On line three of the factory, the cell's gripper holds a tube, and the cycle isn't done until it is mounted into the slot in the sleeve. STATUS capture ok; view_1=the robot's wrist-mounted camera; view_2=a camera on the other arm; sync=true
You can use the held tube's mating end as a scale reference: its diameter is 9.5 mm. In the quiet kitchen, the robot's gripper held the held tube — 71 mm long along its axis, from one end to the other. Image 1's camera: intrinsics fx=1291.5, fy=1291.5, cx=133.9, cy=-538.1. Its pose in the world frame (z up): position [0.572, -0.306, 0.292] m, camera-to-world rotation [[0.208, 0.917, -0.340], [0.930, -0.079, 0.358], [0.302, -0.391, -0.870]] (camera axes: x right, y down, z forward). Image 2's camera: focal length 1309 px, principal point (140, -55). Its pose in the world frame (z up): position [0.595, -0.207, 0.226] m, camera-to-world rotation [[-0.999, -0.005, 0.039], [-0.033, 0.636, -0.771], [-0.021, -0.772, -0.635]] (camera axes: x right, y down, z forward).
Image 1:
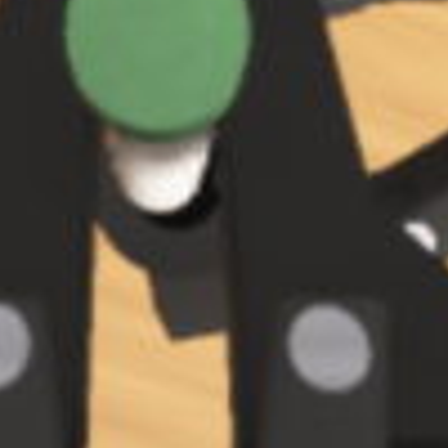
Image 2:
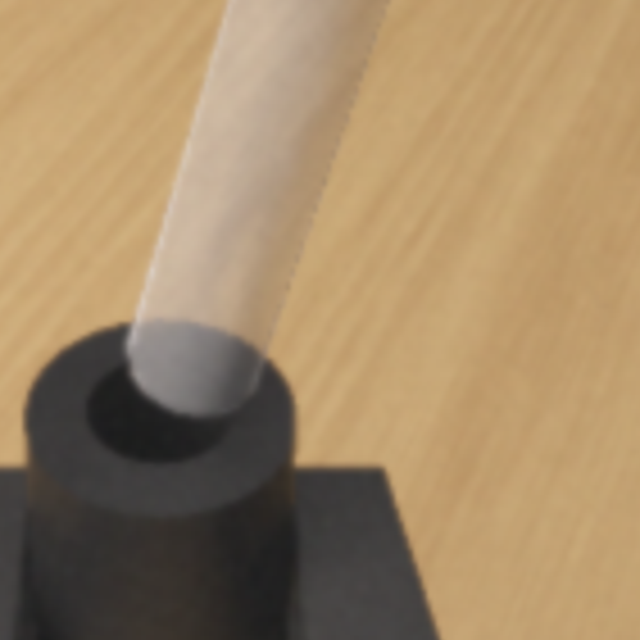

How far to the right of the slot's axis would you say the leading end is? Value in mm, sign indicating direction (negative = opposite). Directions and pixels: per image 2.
+2.1

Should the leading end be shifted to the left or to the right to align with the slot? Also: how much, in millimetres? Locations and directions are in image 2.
2.1 mm left

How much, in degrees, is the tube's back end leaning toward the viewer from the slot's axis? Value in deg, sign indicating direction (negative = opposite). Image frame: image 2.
+0.7

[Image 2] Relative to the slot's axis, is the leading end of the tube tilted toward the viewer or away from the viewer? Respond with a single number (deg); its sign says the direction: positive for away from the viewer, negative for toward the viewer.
+0.7

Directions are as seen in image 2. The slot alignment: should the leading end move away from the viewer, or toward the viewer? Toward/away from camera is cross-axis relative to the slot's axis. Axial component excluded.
Toward

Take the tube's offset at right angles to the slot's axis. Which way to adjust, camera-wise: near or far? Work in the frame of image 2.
Near.

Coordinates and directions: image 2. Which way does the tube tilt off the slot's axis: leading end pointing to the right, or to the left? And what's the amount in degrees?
13.8° left

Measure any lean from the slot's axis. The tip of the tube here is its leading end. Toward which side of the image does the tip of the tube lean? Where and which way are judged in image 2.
Left
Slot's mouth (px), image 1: (177, 174)
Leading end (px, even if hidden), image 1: (158, 160)
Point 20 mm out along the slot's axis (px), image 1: (189, 209)
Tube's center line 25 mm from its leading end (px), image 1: (157, 128)
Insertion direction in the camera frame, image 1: [-0.03, 0.35, 0.94]
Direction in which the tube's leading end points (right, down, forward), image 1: [0.02, 0.56, 0.83]
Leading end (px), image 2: (189, 371)
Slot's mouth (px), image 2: (160, 408)
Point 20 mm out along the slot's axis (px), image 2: (158, 169)
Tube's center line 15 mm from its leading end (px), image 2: (243, 202)
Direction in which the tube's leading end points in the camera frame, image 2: [-0.23, 0.89, 0.40]
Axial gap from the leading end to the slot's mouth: 1.8 mm
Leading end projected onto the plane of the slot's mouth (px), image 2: (189, 391)
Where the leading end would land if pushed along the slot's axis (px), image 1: (157, 157)

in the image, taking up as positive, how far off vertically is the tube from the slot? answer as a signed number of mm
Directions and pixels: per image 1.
+1.7 mm

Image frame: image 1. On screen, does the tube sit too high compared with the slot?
Yes
